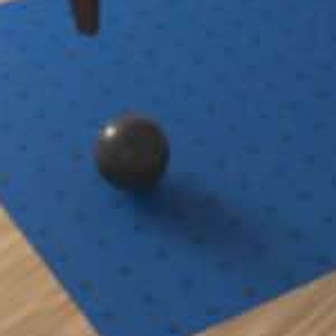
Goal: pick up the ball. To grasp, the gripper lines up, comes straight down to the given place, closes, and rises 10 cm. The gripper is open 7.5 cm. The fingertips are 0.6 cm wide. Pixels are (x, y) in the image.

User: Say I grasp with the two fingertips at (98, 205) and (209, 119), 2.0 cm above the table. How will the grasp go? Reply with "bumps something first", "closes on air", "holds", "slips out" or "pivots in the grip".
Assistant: slips out
